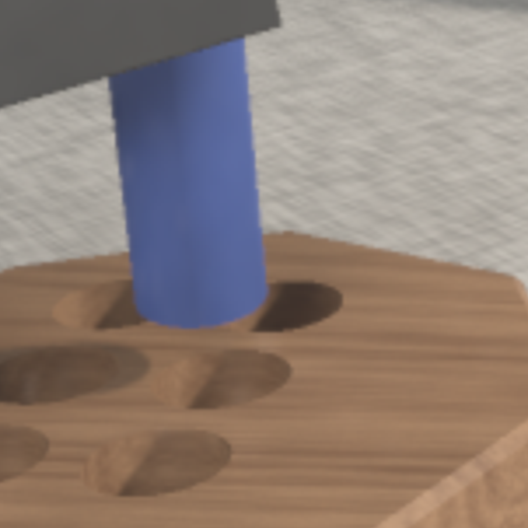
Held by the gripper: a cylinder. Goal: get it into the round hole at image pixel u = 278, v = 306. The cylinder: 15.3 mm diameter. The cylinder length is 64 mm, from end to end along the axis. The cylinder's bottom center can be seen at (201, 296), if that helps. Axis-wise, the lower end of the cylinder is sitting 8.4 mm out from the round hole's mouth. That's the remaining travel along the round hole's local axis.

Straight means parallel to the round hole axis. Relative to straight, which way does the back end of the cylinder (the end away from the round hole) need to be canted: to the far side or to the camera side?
Far side
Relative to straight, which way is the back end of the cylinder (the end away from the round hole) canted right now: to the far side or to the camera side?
Camera side
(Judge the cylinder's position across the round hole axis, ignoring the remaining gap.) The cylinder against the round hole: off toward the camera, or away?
toward the camera
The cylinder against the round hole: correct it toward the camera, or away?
away
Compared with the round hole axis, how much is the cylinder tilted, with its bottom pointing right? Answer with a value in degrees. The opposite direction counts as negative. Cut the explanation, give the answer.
-2
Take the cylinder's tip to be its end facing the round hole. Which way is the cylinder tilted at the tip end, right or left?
Left
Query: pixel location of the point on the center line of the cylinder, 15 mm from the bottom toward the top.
(189, 182)
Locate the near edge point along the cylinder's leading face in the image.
(204, 327)
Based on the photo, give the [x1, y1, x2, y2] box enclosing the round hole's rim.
[212, 281, 343, 332]
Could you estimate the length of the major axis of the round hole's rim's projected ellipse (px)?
132
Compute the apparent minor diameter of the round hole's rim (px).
49
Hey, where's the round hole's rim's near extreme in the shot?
(282, 331)
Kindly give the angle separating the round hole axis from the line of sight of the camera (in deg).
67
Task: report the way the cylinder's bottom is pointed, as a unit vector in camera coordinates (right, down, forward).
[-0.02, 0.88, 0.47]
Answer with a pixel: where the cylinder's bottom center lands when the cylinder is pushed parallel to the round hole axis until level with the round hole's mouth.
(210, 360)
